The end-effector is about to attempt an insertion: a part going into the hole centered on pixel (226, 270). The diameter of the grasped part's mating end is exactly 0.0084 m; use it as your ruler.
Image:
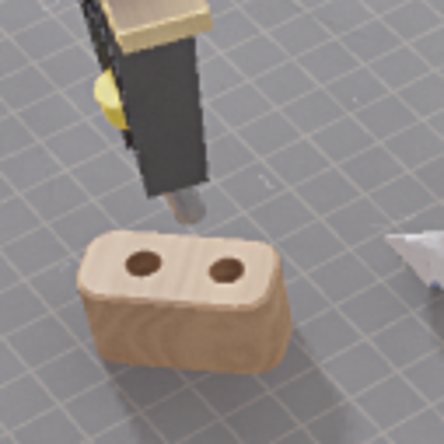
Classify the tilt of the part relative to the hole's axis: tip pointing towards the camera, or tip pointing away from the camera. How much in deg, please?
Unclear from this view: probably between 24° towards and 11° away. I'd look again from closer, or from another side.
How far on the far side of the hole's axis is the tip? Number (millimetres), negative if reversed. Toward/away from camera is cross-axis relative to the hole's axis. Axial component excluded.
5.6
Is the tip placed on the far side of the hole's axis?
Yes
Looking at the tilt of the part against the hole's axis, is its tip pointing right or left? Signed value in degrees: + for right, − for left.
10
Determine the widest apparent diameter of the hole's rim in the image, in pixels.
38 px
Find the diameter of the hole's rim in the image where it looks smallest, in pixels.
26 px
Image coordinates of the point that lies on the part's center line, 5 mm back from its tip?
(185, 202)
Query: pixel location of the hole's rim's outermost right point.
(245, 266)
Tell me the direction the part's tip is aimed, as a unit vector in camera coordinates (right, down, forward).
[0.12, 0.50, 0.86]
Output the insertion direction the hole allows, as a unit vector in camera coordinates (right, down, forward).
[-0.02, 0.60, 0.80]
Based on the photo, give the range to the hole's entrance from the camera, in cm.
64.6 cm
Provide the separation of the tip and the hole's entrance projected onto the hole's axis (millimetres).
16.5 mm
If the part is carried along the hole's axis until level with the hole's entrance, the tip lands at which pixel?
(202, 259)
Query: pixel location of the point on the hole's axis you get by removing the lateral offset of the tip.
(216, 225)
